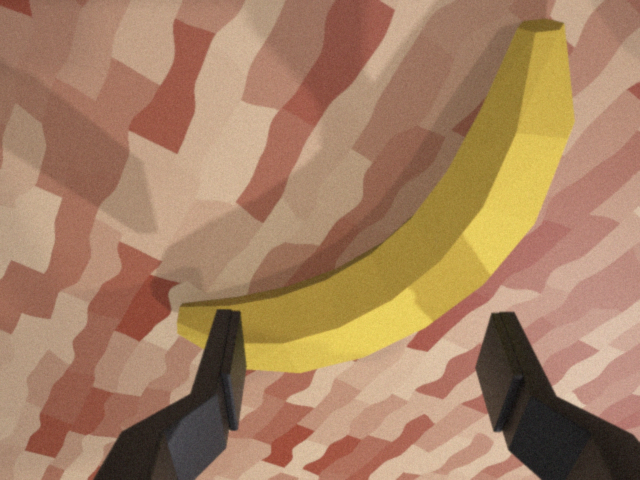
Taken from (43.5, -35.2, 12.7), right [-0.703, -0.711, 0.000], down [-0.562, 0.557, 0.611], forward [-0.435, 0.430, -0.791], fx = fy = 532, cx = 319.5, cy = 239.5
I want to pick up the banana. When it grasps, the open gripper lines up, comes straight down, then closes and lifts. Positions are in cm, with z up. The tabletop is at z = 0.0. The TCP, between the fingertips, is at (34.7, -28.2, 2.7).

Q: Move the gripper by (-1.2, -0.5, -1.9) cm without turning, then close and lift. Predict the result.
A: A finger hits the banana on the way in.
